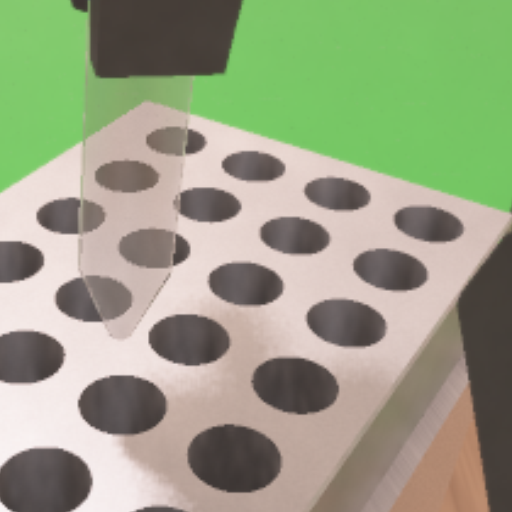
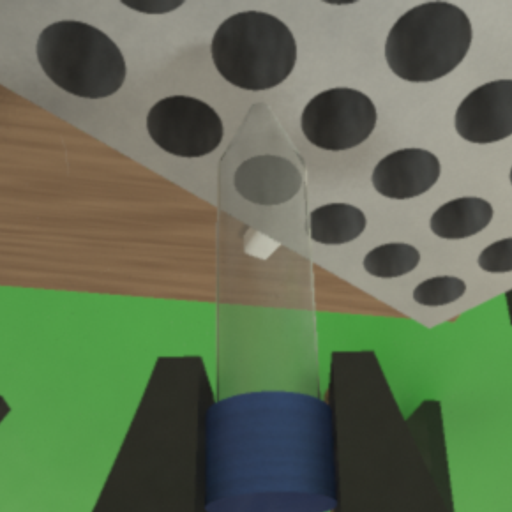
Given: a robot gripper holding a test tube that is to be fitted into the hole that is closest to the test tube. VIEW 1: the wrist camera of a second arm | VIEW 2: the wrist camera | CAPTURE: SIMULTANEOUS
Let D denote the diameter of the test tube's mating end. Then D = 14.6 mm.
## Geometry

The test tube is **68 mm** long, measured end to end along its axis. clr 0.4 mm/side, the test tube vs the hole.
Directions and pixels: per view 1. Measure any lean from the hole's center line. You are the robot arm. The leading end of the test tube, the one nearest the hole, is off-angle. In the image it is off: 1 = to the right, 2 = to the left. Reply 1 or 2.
2
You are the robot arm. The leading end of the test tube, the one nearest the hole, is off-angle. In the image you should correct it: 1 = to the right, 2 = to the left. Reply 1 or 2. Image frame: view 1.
1
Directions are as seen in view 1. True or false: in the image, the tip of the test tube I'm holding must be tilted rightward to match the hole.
True
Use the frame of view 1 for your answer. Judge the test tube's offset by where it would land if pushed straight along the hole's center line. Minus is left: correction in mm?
0.7 mm
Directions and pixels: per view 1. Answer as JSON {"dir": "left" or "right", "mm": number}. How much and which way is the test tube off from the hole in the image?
{"dir": "left", "mm": 0.7}
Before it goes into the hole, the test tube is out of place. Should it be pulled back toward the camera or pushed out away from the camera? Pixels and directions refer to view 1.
Pulled back
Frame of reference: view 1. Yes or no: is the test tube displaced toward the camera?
No
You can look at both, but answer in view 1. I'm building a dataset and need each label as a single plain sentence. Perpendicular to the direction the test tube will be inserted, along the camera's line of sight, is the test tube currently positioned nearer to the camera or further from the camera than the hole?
It is positioned further from the camera.
